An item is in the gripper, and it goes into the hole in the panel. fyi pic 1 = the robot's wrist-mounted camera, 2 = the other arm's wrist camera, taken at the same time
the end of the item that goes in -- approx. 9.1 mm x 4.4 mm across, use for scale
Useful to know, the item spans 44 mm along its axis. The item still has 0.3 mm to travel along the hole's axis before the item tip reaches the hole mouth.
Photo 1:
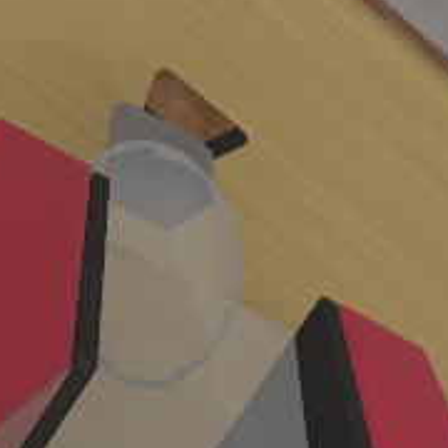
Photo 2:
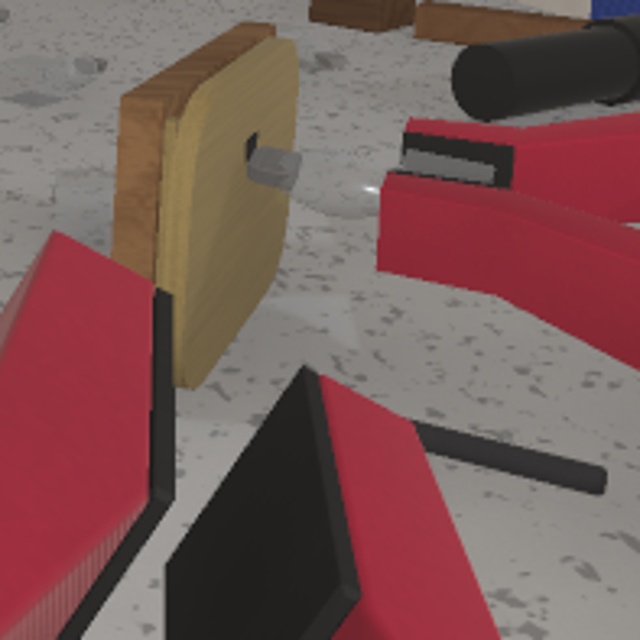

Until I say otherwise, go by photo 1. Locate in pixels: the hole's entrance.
(187, 123)
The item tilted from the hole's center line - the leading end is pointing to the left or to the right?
right
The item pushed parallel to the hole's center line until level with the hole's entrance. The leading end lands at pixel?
(152, 134)
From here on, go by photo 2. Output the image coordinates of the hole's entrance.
(251, 148)
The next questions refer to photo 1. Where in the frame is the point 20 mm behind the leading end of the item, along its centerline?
(145, 280)
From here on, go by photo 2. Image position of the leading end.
(250, 164)
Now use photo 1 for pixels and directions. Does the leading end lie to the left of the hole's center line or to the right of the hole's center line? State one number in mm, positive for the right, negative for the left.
-2.9
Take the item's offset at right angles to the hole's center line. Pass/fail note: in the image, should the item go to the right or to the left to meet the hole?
To the right
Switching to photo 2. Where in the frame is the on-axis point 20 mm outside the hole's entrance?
(357, 163)
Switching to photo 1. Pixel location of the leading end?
(152, 136)
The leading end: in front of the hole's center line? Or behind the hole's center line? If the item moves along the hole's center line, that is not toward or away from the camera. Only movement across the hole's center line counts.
behind
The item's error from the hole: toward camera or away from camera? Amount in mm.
Away from camera, 0.9 mm.
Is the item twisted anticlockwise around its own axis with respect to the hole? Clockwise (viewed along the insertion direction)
yes
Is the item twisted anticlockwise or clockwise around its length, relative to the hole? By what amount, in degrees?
12° anticlockwise
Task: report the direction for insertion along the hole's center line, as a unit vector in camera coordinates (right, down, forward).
[0.00, -0.25, 0.97]
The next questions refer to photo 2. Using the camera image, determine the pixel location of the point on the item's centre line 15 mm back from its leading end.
(329, 181)
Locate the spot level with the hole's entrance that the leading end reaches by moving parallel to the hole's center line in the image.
(248, 163)
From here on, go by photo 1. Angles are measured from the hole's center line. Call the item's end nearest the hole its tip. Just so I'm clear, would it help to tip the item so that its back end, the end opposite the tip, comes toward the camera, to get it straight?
Yes
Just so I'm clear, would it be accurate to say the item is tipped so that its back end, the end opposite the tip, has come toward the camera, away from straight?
No
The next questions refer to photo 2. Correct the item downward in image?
No
